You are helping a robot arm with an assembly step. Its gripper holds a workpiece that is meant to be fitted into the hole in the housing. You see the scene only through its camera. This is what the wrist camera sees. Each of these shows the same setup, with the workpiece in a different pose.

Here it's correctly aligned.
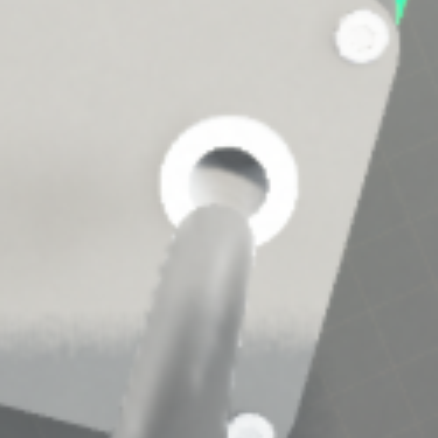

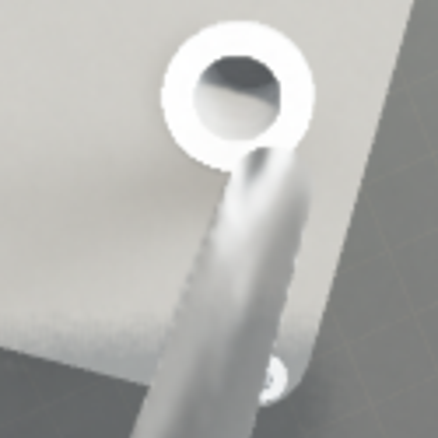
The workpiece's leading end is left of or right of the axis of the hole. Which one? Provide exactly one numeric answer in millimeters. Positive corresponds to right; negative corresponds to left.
+5

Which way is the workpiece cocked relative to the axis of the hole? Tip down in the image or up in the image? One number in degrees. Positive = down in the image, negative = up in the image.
-4

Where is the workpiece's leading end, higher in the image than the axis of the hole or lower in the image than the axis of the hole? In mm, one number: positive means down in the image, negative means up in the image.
+9
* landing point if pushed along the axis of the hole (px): (274, 172)

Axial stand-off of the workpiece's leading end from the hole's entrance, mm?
Can't tell exactly from nearly end-on: about 0 to 16 mm. A side view would settle it.

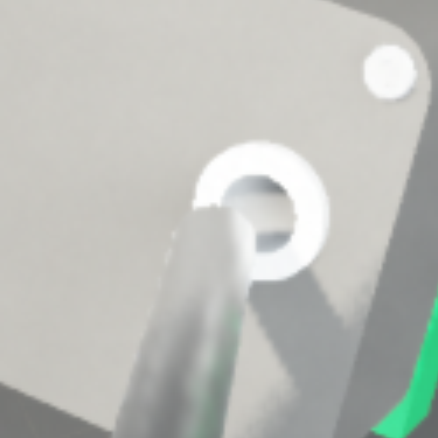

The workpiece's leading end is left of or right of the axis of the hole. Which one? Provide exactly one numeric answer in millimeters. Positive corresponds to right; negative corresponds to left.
+3

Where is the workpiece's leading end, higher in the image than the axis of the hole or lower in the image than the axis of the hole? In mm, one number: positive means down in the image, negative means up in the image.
-2
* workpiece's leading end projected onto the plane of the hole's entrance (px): (277, 204)
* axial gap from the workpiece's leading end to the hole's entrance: 19 mm

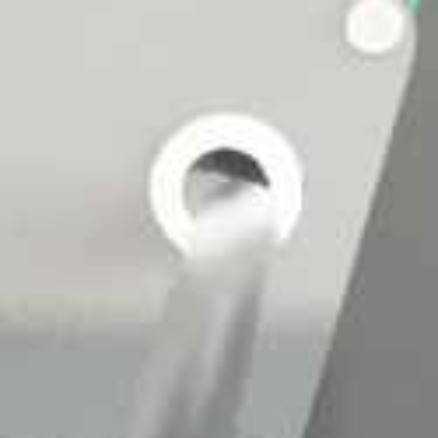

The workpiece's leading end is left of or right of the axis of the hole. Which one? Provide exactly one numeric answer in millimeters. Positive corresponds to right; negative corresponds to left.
+2

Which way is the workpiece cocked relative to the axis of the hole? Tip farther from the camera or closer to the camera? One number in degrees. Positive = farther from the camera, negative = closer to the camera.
-2

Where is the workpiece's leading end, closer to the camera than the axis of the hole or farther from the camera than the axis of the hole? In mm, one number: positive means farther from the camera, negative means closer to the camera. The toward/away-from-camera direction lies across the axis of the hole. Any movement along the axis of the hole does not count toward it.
+3
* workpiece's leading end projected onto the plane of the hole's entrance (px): (240, 218)
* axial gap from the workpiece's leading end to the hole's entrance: 1 mm

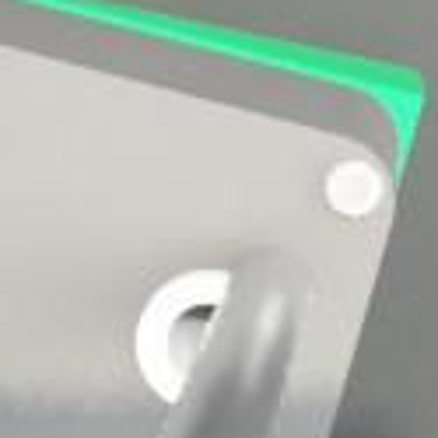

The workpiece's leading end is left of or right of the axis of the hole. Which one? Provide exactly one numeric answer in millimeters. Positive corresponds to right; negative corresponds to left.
+5

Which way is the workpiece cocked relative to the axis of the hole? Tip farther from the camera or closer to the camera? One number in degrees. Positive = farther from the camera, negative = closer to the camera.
-1

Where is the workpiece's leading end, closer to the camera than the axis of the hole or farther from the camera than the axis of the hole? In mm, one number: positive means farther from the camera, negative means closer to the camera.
-10
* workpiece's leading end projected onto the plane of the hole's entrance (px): (271, 284)
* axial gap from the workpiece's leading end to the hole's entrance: 0 mm

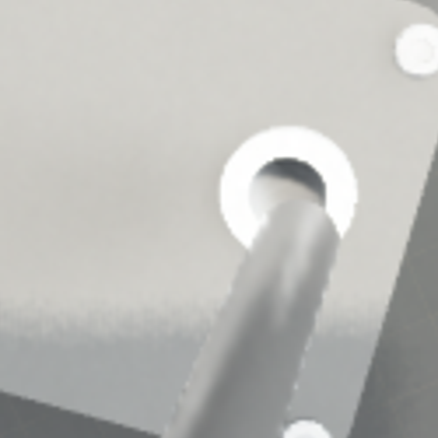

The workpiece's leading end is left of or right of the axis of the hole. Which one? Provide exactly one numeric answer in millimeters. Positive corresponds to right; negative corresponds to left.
+3

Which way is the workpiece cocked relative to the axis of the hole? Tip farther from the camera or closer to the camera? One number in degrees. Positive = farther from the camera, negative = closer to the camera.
-1

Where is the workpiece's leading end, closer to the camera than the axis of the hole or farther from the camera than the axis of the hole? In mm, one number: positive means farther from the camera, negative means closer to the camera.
-4
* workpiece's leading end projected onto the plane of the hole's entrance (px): (314, 173)
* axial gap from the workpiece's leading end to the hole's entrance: 30 mm

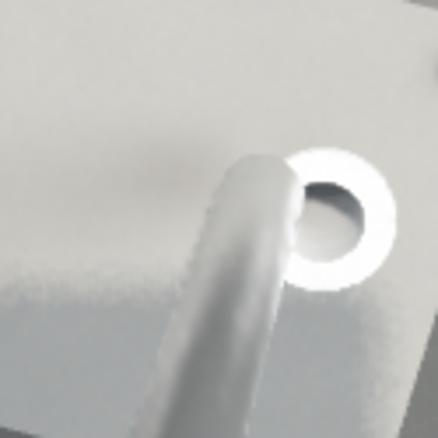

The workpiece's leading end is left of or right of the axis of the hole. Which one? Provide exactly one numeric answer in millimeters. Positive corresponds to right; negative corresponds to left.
-8

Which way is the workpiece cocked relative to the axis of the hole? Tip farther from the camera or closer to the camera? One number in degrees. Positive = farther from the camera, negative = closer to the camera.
-3

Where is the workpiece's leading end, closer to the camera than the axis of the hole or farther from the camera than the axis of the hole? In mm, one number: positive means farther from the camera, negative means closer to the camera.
-6
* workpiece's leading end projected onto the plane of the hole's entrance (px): (268, 165)
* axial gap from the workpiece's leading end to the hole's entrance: 13 mm
